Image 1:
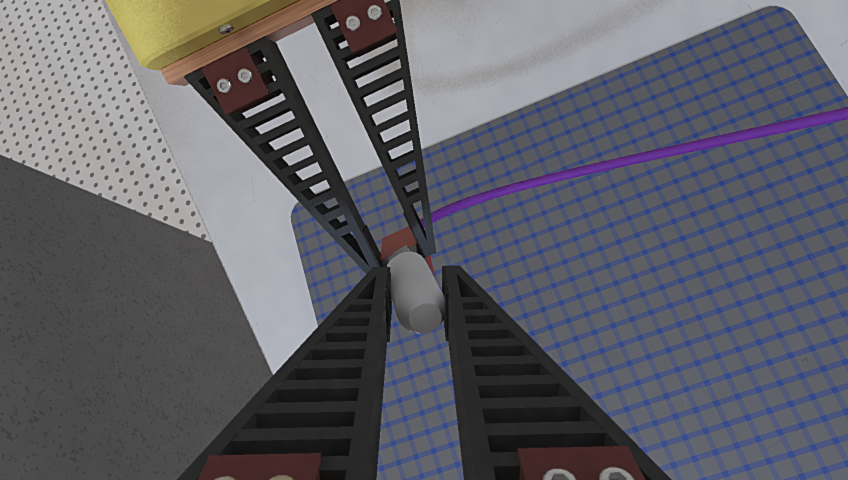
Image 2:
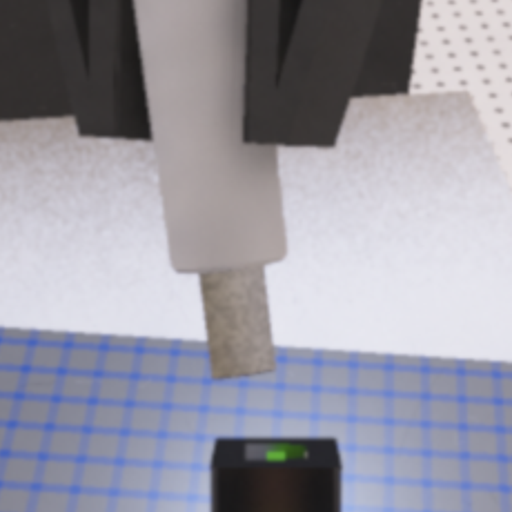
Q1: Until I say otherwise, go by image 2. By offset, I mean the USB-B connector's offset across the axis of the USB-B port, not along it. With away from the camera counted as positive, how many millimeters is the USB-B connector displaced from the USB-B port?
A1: -14.0 mm
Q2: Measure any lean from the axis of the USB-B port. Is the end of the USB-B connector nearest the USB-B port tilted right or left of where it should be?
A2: right
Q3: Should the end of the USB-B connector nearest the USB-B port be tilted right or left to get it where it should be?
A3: left
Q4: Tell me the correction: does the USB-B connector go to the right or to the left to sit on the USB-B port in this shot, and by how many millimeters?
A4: To the right, 3.9 millimeters
